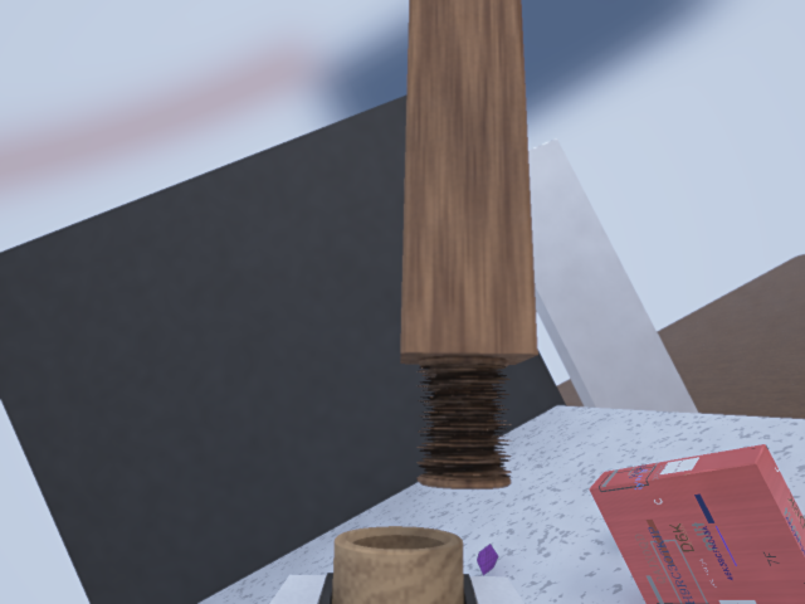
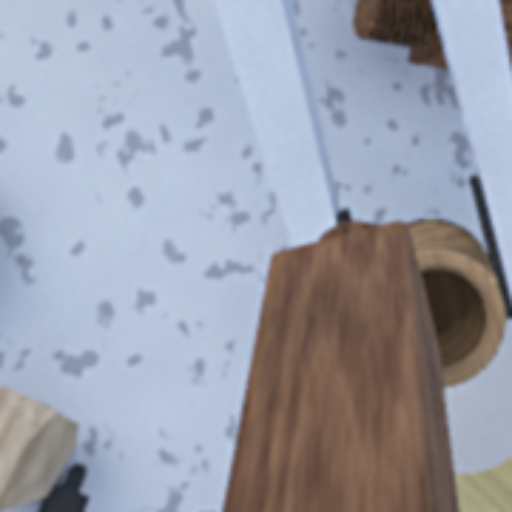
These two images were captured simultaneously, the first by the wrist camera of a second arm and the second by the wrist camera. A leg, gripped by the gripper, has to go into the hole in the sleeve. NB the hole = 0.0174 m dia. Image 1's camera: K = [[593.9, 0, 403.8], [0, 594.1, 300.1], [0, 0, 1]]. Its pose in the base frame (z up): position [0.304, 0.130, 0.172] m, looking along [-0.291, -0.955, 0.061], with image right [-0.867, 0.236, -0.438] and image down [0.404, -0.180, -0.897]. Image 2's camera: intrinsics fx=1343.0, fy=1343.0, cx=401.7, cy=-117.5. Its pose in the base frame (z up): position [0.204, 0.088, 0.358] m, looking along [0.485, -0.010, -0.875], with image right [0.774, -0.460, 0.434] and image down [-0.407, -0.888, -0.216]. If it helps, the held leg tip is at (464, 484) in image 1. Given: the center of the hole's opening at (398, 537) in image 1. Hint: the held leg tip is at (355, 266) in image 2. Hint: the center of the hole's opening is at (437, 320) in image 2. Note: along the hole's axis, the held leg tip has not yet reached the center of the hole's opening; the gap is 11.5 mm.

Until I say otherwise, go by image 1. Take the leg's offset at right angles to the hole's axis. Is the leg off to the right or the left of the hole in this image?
The right
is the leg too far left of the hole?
no
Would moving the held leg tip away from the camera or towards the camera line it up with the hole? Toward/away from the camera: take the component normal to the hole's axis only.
away
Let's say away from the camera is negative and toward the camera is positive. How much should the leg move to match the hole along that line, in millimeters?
-15 mm
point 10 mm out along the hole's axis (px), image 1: (399, 482)
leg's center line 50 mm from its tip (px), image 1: (461, 195)
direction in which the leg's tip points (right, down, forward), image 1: [-0.01, 0.98, -0.19]
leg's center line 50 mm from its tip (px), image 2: (353, 376)
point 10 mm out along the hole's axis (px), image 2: (440, 339)
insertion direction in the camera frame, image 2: [-0.03, 0.00, 1.00]
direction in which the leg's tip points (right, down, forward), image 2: [-0.03, 0.00, 1.00]
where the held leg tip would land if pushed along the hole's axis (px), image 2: (355, 248)
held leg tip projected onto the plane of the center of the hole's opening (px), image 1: (464, 558)
